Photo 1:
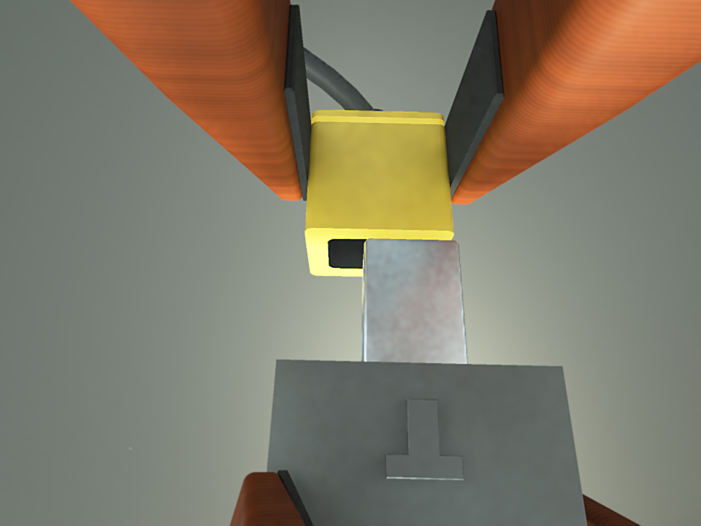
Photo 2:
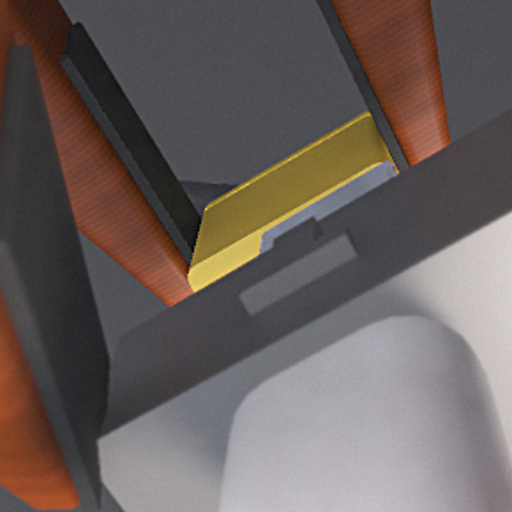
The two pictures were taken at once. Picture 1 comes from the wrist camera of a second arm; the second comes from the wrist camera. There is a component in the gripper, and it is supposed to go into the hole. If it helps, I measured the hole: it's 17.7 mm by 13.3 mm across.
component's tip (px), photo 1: (408, 252)
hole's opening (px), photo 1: (375, 255)
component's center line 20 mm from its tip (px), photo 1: (411, 368)
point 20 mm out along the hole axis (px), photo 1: (376, 364)
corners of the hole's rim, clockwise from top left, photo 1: (327, 238), (429, 240), (418, 270), (328, 268)
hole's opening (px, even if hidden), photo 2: (325, 299)
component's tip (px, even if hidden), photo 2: (348, 242)
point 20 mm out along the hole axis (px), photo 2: (328, 371)
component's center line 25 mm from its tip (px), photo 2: (353, 330)
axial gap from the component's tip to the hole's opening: 1.6 mm
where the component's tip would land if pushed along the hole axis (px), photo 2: (347, 237)
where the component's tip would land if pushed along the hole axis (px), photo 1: (407, 244)

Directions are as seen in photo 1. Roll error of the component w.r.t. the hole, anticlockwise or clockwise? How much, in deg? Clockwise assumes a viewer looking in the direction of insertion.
anticlockwise, 1°

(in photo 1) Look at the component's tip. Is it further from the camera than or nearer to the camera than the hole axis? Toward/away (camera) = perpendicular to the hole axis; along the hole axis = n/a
nearer

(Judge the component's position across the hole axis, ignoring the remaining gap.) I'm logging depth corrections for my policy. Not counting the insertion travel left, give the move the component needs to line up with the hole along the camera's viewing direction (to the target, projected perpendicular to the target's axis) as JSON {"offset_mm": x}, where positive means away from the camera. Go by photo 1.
{"offset_mm": 4.2}

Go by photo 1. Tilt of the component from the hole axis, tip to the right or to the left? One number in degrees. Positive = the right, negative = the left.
1

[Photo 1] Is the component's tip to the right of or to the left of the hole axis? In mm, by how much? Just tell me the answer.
right, 5.7 mm

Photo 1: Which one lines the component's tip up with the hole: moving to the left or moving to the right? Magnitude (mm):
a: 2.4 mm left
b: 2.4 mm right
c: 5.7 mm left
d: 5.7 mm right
c

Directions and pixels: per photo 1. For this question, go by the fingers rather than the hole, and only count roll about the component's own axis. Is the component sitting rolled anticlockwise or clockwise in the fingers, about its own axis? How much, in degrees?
anticlockwise, 31°

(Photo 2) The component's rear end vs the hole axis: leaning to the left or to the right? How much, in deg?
left, 1°
